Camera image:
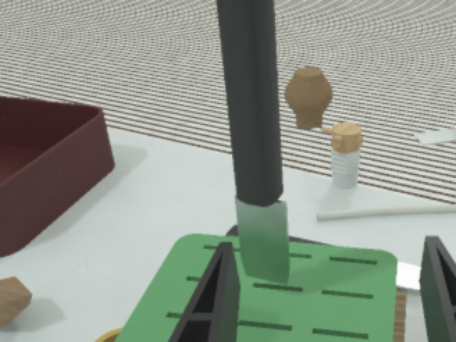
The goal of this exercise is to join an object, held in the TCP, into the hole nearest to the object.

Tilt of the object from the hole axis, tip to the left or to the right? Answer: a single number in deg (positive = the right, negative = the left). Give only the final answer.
0

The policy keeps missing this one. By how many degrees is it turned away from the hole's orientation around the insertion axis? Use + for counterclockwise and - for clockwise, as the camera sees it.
-10°

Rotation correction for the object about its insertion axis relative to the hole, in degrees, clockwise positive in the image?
-10

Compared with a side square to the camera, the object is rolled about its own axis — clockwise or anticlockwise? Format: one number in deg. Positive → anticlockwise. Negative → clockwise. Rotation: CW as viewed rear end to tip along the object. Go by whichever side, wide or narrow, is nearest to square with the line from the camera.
-26

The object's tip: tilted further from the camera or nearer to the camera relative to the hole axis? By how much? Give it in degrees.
further, 1 degree

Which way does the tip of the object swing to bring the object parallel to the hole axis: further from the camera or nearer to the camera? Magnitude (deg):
nearer, 1 degree

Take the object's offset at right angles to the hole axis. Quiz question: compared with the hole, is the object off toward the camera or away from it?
Toward it

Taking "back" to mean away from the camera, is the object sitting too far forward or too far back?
too far forward
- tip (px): (266, 279)
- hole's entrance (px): (277, 287)
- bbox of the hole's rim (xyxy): [252, 282, 303, 292]
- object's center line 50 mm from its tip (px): (258, 167)
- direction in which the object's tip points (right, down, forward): [0.01, 0.82, 0.58]
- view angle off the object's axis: 50 degrees
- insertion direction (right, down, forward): [0.01, 0.82, 0.57]
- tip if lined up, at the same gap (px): (276, 271)
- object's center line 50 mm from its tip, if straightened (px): (258, 166)
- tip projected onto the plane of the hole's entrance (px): (267, 295)
